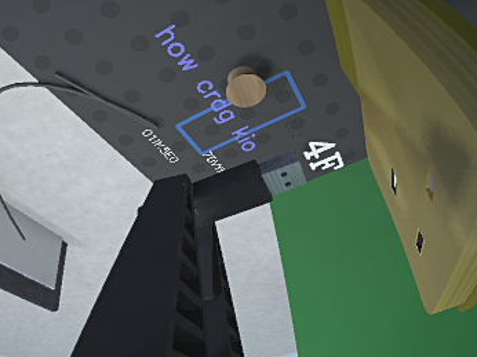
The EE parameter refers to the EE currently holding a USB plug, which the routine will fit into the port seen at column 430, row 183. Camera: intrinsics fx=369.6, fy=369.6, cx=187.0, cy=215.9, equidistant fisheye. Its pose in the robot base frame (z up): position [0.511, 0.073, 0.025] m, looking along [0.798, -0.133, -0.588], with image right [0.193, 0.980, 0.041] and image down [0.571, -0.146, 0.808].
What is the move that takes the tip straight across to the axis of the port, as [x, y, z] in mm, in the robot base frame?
[9.0, 2.2, 13.1]
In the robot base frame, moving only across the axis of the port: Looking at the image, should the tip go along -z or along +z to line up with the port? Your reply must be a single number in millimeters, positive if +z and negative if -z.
13.1
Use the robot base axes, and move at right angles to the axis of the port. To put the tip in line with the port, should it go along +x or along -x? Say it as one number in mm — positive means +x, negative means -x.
9.0
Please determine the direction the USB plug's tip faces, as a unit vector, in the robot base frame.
[-0.27, 0.96, -0.04]
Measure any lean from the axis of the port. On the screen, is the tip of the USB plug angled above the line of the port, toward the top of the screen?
Yes
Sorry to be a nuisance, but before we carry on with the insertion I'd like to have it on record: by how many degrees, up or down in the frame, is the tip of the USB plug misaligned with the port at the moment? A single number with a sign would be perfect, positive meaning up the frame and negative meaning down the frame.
+3°
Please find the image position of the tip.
(301, 167)
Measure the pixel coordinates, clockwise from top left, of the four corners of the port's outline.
(428, 164), (436, 177), (431, 202), (425, 189)
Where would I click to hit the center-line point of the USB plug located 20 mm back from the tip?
(240, 189)
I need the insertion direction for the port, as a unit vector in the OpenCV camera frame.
[0.90, -0.28, -0.32]
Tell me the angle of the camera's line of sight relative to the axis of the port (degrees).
71
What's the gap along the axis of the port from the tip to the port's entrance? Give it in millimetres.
37.3 mm
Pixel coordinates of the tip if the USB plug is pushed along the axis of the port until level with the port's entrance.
(414, 132)
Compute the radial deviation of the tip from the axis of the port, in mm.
16.1
